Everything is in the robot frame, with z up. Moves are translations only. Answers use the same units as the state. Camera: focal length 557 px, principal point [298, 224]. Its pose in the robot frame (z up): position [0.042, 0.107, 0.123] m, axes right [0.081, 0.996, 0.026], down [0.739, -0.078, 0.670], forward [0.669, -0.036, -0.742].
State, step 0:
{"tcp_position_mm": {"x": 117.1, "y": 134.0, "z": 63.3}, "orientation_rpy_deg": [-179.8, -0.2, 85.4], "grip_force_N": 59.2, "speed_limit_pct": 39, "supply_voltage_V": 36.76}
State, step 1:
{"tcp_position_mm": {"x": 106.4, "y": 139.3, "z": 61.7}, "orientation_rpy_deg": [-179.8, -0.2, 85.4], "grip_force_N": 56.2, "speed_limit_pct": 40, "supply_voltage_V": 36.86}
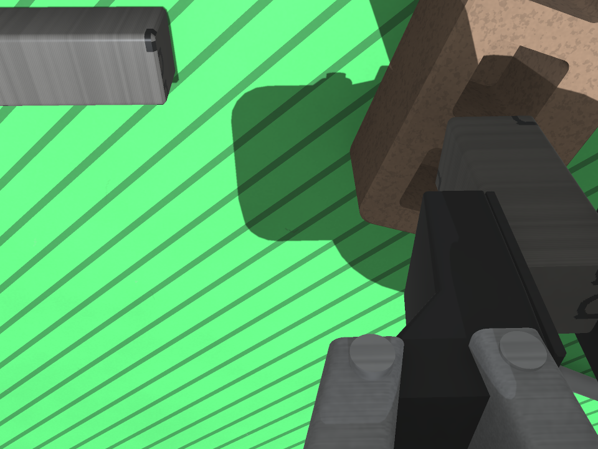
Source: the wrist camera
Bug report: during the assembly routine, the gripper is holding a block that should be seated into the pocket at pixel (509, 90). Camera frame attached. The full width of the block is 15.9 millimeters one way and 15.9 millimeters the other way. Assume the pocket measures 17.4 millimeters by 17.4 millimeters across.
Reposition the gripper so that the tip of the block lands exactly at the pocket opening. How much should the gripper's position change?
{"x": -6.3, "y": 7.4, "z": -10.7}
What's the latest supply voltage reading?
36.86 V
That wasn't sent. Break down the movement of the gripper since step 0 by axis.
{"x": -10.7, "y": 5.3, "z": -1.6}
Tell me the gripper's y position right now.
139.3
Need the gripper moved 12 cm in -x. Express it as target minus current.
{"x": -120.0, "y": 0.0, "z": 0.0}
